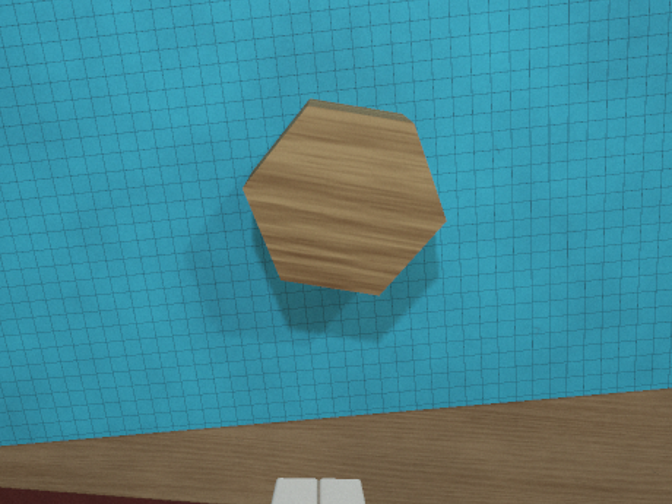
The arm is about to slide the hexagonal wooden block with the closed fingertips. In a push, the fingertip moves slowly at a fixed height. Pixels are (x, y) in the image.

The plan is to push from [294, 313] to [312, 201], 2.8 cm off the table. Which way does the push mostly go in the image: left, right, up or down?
up

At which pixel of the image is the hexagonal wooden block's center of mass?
[343, 194]

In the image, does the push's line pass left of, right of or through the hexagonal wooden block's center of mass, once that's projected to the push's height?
Left of it

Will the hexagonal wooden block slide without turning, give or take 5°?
No
